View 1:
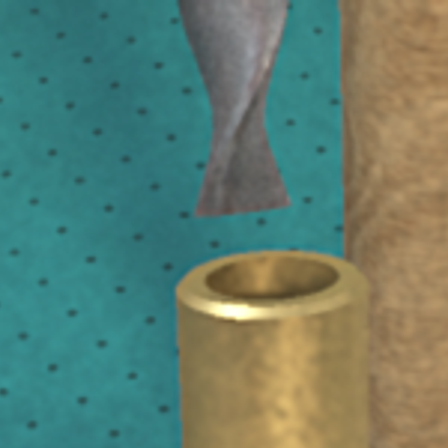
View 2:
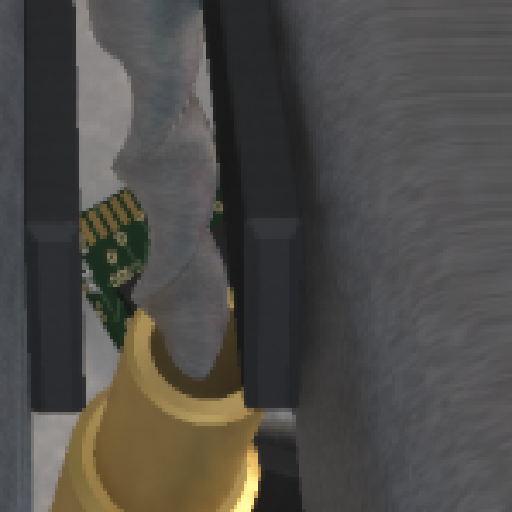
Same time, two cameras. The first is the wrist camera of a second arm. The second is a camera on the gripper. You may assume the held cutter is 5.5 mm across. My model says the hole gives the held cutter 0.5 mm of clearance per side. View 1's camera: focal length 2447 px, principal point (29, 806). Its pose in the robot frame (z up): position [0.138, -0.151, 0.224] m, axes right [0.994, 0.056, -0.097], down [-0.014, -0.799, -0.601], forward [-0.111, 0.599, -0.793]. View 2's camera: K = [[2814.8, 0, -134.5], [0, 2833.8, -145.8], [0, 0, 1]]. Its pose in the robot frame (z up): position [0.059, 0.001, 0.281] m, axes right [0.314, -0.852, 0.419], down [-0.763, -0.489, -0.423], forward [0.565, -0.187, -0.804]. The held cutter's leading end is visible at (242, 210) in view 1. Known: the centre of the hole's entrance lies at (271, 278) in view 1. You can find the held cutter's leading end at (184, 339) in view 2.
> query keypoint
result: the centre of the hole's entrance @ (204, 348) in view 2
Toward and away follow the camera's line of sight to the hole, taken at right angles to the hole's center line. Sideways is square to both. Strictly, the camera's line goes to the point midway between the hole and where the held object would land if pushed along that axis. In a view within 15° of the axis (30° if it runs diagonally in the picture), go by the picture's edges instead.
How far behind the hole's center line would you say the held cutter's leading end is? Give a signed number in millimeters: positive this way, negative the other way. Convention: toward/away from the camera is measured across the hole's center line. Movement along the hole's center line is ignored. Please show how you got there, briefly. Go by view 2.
View 2: leading end at (184, 339), hole at (204, 348)
View 1: leading end at (242, 210), hole at (271, 278)
Let g be the gap along the axis, d the offset away from view 2's camera, and s the offset to the right in view 2
s ≈ -1.2 mm
In view 2 it looks 0.1 mm out along the axis: 0.46 g + 0.89 d + 0.01 s = 0.1
In view 1 it looks 3.2 mm out along the axis: 0.95 g - 0.02 d - 0.31 s = 3.2
Solving: g = 2.9 mm, d = -1.4 mm
Answer: -1.4

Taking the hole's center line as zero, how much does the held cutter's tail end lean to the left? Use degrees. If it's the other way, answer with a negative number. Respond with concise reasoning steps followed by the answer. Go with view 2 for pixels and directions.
Leading end at (184, 339)
30 mm back along its center line: (150, 49)
If it were straight, that would be at (278, 66)
The difference has a component of 125.7 px to the left
At about 20.71 px/mm, that's 125.7 / 20.71 = 6.1 mm
Its tail end leans asin(6.1 / 30) = 12° that way, so its leading end points to the right
Answer: +12
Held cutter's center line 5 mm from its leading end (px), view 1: (237, 101)
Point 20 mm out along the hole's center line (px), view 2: (264, 181)
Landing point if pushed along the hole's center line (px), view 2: (177, 361)
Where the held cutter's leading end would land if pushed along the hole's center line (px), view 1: (244, 270)
